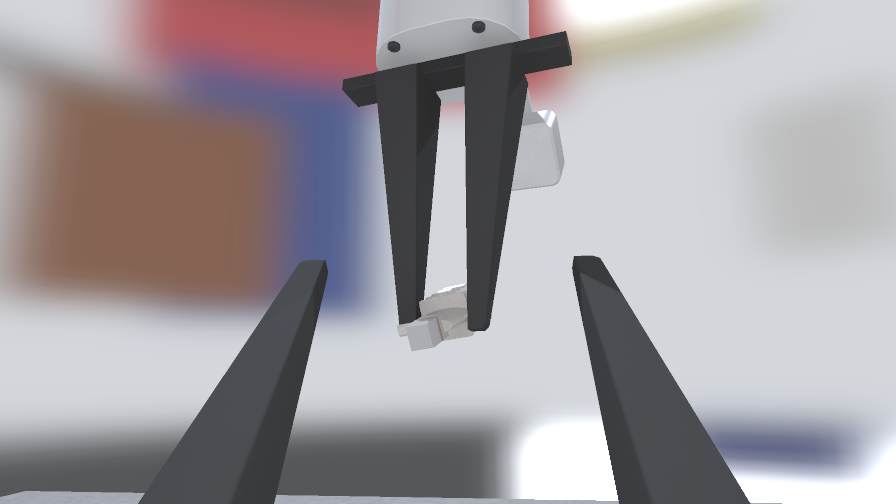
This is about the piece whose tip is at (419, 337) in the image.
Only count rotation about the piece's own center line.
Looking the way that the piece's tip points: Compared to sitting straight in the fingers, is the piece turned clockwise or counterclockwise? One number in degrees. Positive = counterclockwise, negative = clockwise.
-7
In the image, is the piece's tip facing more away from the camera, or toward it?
toward
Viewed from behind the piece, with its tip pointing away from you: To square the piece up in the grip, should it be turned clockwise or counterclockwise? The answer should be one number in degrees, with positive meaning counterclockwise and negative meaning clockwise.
7
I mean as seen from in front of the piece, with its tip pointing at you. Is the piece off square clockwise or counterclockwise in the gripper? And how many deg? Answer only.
counterclockwise, 7°
